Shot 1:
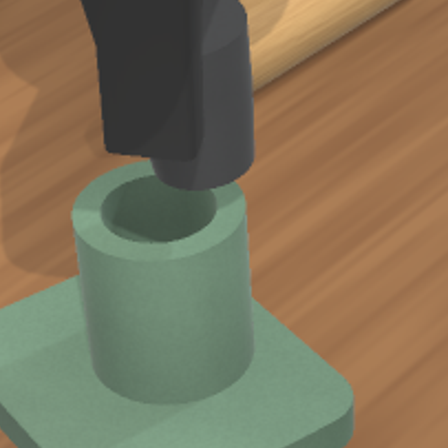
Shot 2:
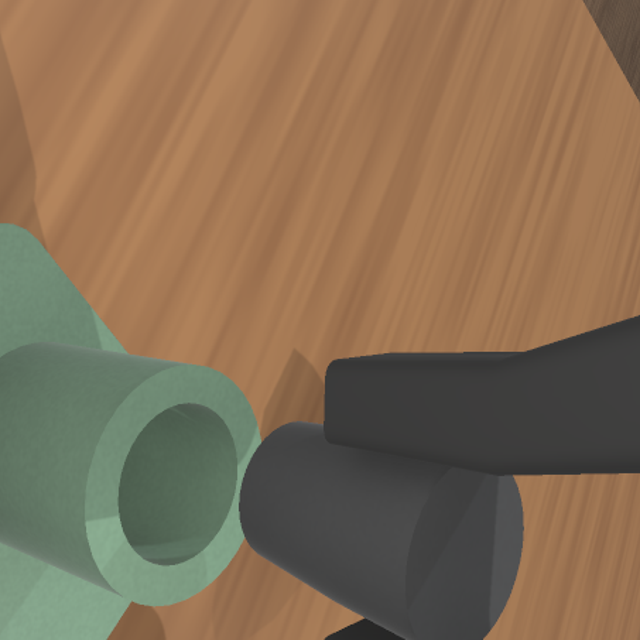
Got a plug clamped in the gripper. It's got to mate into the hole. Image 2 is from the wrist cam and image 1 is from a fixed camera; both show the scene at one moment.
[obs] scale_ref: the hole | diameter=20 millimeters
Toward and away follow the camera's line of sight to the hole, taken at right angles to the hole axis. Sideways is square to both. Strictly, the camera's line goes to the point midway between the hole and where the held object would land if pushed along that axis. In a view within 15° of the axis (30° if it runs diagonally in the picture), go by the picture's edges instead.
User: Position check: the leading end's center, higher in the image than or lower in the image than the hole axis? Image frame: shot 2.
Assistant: Higher
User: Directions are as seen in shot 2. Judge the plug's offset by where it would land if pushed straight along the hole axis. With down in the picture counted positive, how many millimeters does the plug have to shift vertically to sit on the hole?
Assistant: 2.7 mm
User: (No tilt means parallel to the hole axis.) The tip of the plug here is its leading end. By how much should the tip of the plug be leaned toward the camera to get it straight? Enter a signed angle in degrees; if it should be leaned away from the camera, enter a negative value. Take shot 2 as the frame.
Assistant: 2°
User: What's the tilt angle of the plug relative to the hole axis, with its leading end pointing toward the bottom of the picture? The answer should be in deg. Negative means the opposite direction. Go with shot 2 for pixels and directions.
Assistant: -4
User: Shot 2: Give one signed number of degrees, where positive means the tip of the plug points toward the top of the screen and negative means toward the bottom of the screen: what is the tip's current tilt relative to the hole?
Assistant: 4
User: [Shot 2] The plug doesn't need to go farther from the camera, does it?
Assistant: No, it doesn't.
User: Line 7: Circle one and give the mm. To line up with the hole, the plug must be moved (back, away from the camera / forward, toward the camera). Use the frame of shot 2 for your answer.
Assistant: Forward, toward the camera, 8.1 mm
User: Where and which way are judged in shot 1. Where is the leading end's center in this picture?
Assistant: (203,159)
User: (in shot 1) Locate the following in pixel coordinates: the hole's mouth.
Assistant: (158,208)
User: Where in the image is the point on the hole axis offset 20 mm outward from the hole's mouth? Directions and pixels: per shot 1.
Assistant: (149,108)
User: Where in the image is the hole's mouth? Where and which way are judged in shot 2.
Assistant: (181,483)
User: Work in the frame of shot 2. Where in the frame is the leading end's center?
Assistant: (290,490)
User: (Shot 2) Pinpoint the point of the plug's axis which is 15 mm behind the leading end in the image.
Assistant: (384,524)
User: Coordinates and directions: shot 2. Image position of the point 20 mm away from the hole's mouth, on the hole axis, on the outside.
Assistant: (301,518)
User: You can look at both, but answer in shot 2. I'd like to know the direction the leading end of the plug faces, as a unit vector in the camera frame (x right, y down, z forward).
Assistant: [-0.67, -0.04, 0.74]
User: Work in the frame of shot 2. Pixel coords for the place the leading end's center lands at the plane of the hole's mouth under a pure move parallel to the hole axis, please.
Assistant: (229,473)
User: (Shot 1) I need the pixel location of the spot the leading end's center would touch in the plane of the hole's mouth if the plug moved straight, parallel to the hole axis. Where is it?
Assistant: (207,211)
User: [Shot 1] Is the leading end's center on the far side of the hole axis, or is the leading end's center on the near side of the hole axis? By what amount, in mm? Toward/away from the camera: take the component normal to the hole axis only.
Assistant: 2.3 mm to the near side
